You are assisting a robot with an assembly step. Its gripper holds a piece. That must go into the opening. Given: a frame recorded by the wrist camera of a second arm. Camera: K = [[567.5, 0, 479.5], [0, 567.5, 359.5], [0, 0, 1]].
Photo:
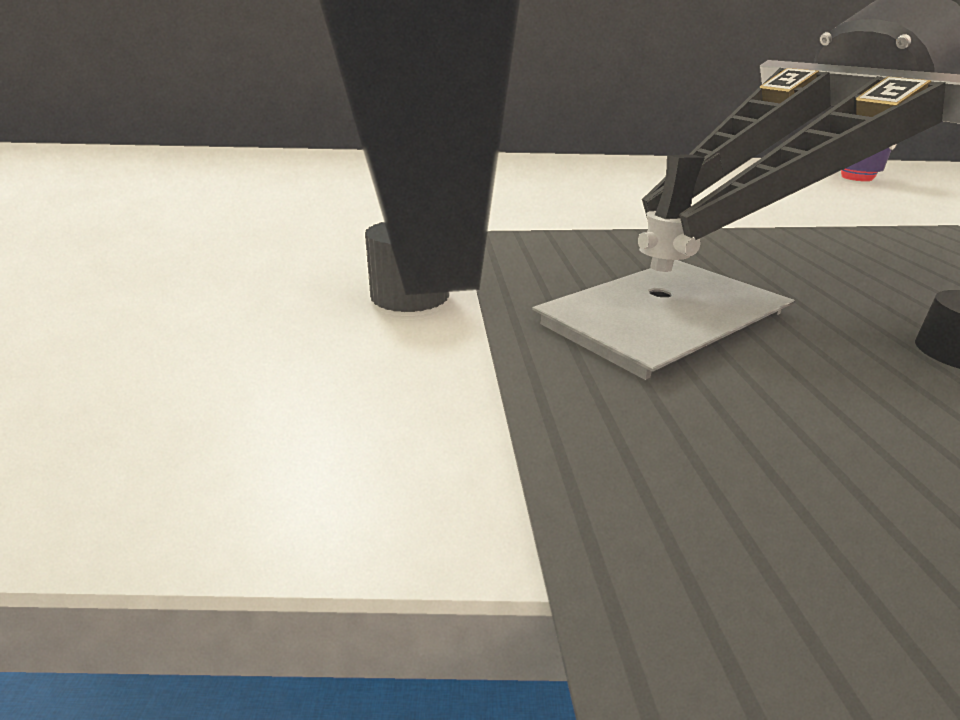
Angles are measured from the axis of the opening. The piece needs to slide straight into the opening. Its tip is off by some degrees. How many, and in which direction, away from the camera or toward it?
2.7 degrees, toward the camera.

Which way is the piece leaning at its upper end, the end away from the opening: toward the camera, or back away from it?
Back away from it

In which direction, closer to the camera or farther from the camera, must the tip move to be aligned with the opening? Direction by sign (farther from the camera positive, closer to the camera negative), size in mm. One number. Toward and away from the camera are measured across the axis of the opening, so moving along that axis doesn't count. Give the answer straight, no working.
-1

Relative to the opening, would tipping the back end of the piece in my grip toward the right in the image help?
No

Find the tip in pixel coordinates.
(661,268)

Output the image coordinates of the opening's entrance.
(660,292)

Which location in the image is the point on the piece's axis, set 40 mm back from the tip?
(682,173)

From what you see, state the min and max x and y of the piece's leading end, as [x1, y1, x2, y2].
[650, 265, 671, 271]

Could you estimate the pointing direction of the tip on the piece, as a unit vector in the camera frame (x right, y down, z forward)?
[-0.06, 0.88, 0.47]

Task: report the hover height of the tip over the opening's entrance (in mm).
11 mm

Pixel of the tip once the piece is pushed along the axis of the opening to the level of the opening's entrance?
(656,291)
